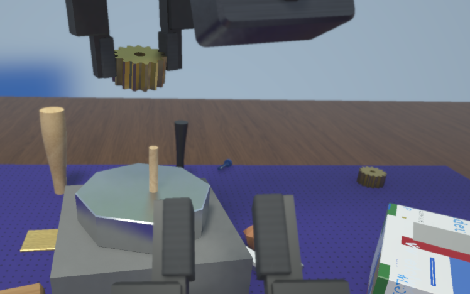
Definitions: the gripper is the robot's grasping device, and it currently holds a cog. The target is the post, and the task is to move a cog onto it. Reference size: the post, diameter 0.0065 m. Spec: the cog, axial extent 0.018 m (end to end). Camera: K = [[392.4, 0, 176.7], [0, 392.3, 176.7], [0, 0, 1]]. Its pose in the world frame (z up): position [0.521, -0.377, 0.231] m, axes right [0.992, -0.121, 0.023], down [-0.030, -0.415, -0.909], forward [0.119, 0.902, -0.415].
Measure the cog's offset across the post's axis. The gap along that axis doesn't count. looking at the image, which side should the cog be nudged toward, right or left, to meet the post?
right

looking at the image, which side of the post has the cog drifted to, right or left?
left

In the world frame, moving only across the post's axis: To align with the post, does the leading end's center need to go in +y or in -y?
-y

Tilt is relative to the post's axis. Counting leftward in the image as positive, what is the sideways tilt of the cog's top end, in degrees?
-3°

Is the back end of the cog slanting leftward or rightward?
It slants rightward.

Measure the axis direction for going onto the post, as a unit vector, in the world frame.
[0.00, 0.00, -1.00]

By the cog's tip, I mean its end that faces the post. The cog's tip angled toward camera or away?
away

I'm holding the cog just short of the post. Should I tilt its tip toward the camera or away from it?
Toward the camera.

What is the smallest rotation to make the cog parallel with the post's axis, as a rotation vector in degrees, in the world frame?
[-12, -3, 0]
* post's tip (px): (153, 147)
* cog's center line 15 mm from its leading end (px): (139, 59)
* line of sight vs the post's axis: 70 degrees
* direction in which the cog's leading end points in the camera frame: [-0.09, 0.80, 0.59]
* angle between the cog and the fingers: 12 degrees
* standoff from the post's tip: 46 mm
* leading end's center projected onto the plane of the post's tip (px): (139, 144)
